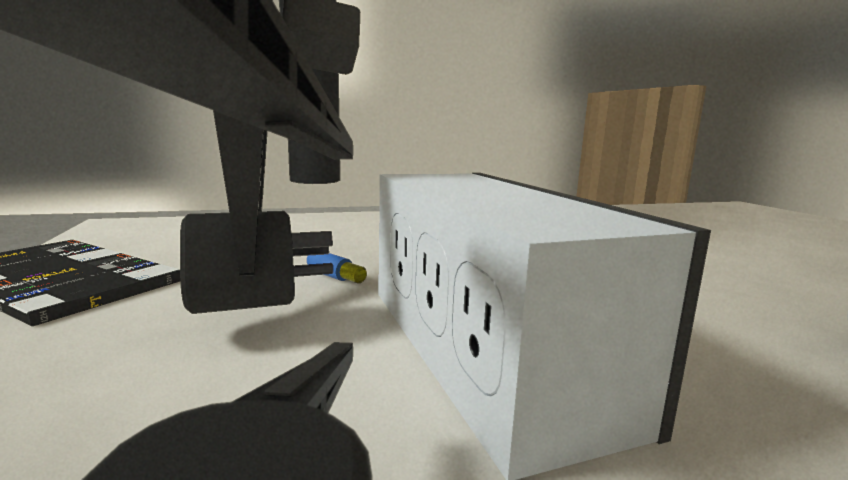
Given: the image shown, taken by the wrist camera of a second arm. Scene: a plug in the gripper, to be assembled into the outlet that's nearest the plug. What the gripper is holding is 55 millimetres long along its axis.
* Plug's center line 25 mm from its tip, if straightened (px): (268, 258)
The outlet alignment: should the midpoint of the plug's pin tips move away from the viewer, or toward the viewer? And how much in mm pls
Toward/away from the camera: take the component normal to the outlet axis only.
11.8 mm toward
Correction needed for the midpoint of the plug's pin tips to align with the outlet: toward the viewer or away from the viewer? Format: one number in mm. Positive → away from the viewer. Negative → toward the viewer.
-11.8
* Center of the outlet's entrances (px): (400, 255)
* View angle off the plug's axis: 82°
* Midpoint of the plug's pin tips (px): (331, 254)
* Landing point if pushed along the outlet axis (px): (392, 250)
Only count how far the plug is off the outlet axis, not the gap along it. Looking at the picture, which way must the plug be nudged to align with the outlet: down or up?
Down
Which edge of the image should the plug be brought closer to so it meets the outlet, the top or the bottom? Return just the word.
bottom
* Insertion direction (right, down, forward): [0.94, -0.05, 0.34]
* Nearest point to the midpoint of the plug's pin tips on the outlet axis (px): (336, 259)
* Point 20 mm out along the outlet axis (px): (352, 258)
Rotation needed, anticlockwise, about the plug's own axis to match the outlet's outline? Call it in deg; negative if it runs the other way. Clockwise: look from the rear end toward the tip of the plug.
-31
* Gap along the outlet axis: 26.6 mm
